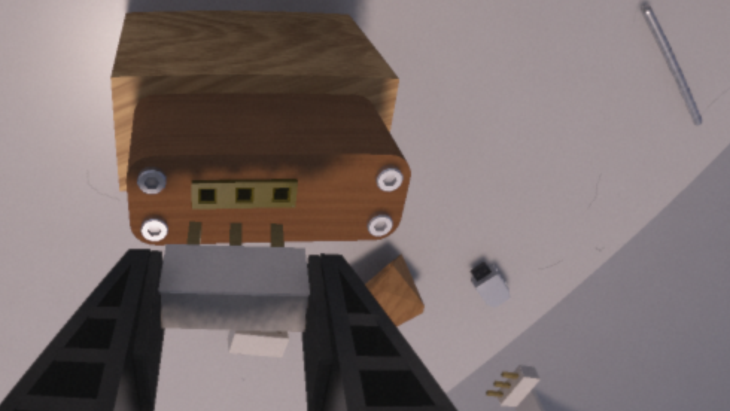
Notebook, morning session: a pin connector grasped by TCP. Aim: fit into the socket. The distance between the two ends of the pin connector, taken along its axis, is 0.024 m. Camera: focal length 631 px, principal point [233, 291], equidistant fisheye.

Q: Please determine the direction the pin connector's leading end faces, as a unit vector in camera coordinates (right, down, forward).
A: [0.02, -0.68, 0.74]
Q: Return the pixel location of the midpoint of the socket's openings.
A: [244, 195]
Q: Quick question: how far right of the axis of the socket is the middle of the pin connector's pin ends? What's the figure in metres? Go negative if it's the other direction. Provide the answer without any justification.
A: -0.0028
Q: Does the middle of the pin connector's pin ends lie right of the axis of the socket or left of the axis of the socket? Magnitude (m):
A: left, 0.0028 m
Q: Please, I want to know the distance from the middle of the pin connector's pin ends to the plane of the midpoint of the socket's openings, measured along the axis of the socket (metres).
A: 0.0121 m
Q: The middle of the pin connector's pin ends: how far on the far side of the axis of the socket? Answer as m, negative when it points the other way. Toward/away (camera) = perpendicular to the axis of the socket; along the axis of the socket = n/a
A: -0.0010
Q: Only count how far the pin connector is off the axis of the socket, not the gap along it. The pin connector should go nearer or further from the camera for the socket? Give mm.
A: Further, 1.0 mm.
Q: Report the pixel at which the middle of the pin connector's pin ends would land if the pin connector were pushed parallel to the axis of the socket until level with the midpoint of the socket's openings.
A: [231, 193]
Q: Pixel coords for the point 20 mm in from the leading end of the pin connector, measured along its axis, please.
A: [234, 296]
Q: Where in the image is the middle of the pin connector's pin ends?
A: [236, 227]
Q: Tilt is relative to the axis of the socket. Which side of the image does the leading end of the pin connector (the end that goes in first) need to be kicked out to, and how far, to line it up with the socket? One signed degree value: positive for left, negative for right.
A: 5.7°
